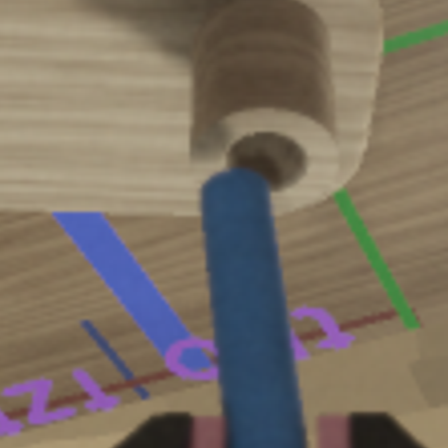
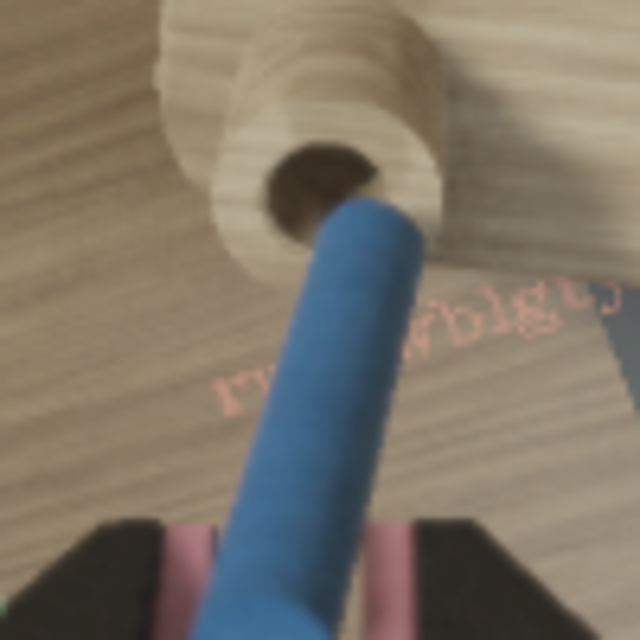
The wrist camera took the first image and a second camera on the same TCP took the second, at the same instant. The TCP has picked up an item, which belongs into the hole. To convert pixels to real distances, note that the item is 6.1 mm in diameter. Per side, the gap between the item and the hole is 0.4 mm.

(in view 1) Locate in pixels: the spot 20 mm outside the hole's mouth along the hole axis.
[269, 340]

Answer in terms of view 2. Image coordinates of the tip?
[371, 248]

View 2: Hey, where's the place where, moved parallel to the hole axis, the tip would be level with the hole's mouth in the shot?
[374, 213]

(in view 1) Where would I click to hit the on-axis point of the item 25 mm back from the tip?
[264, 430]

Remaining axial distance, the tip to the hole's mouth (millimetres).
4.3 mm

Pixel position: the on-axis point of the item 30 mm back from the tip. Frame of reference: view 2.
[285, 566]

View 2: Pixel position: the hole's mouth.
[327, 201]

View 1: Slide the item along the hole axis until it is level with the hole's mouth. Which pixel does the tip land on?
[234, 158]

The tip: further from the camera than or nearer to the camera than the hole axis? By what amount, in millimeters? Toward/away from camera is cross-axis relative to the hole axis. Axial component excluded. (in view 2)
further, 0.4 mm

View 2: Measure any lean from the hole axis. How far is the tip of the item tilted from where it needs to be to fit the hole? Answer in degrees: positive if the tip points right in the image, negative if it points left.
+5°

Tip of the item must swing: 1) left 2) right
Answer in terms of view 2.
1

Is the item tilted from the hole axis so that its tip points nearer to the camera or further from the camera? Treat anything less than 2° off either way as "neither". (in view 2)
neither

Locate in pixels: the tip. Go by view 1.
[234, 193]

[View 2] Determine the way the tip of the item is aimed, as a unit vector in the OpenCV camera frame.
[0.16, -0.44, 0.88]

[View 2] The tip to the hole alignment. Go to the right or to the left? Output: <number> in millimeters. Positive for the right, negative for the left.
-2.8

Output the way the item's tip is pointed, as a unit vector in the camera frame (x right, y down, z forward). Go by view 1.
[-0.10, -0.71, 0.69]

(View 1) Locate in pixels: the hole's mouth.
[264, 163]

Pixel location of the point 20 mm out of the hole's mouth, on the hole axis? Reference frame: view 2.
[304, 383]

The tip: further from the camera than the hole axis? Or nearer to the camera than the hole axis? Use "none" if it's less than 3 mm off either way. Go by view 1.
none
